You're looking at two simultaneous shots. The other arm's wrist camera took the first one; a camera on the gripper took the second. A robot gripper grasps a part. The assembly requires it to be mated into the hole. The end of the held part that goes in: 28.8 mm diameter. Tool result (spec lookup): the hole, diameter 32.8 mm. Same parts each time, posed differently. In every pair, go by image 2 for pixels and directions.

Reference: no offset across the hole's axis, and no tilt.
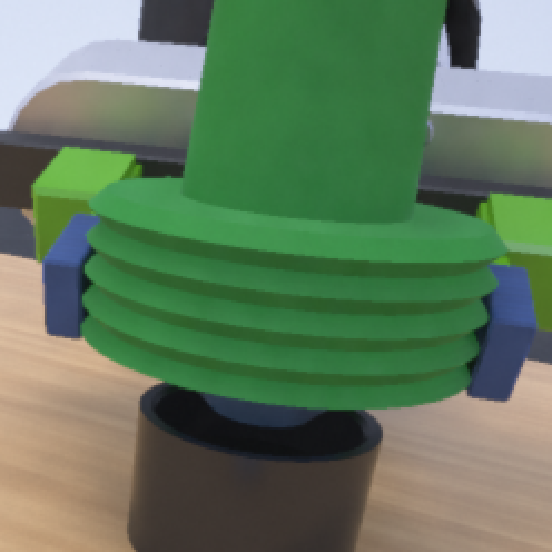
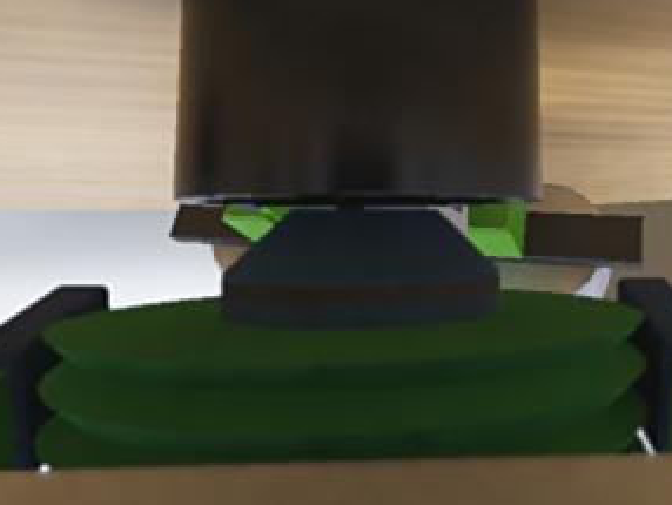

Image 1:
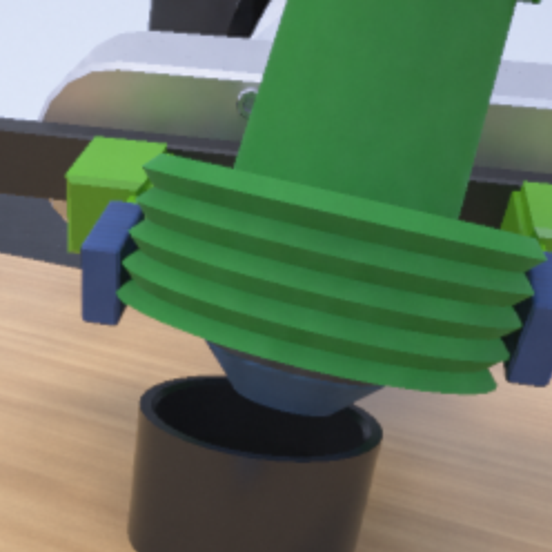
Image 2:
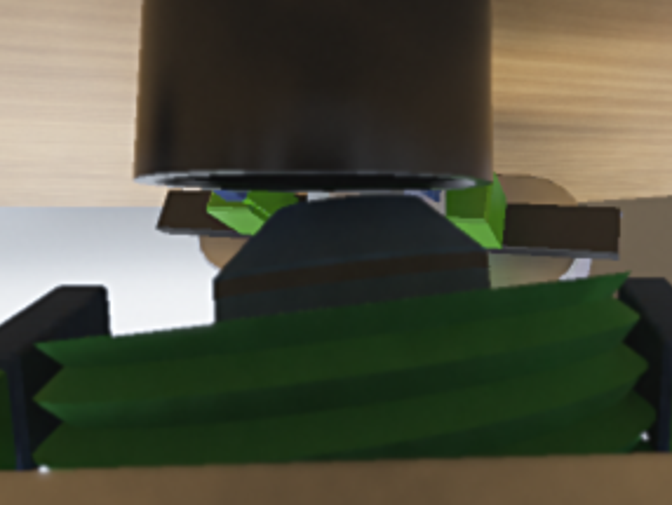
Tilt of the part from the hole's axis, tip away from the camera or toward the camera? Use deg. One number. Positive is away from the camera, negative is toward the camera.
6
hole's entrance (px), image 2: [322, 184]

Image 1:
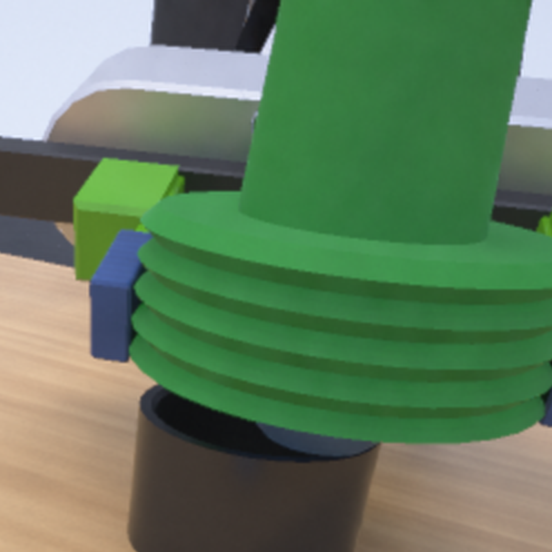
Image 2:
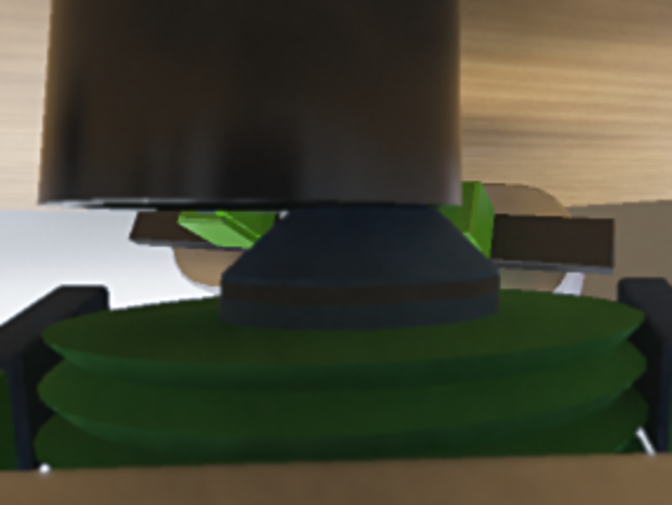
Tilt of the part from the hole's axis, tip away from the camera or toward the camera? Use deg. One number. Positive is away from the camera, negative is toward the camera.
0
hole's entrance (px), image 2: [267, 207]
